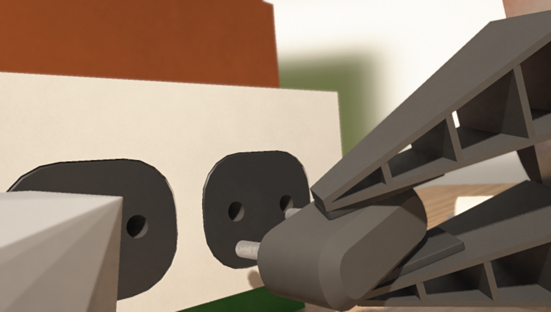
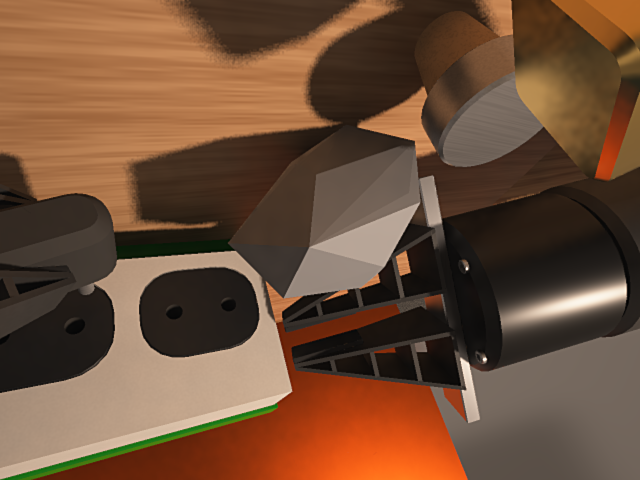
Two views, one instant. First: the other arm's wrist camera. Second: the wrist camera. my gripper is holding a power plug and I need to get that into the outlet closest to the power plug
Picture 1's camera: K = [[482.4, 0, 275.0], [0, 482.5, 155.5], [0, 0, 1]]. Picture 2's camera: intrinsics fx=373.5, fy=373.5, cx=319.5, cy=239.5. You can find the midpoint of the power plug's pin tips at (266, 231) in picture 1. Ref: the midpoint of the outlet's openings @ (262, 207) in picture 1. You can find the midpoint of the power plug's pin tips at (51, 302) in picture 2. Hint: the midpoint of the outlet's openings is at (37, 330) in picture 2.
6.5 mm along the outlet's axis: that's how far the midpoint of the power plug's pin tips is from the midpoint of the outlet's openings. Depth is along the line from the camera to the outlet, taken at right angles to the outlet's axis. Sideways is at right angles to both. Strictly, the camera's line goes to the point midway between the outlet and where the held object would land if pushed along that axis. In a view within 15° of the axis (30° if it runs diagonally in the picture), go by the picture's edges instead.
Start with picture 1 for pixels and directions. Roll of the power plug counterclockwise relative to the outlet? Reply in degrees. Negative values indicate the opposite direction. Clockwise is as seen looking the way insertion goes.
+20

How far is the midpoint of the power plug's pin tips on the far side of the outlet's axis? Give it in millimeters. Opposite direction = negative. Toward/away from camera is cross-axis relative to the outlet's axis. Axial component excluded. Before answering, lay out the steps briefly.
Picture 1: tip at (266, 231), outlet at (262, 207)
Picture 2: tip at (51, 302), outlet at (37, 330)
Let g be the gap along the axis, d the offset away from picture 1's camera, and s the offset downward in picture 1
s ≈ 6.7 mm
In picture 1 it looks 1.4 mm out along the axis: 0.63 g + 0.77 d - 0.03 s = 1.4
In picture 2 it looks 6.8 mm across the axis (right is positive): -0.78 d + 0.63 s = 6.8
Solving: g = 6.6 mm, d = -3.3 mm
Answer: -3.3
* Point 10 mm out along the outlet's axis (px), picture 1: (285, 208)
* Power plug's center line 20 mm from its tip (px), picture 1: (318, 236)
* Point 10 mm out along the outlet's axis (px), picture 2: (29, 319)
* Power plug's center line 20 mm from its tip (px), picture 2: (37, 271)
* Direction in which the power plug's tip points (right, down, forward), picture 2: [-0.36, 0.53, 0.77]
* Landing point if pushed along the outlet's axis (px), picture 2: (56, 310)
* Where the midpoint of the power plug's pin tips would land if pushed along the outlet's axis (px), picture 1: (251, 230)

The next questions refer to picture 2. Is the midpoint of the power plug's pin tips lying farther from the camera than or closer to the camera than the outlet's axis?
Farther

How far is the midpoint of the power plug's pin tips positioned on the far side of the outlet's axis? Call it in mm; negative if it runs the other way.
+3.5
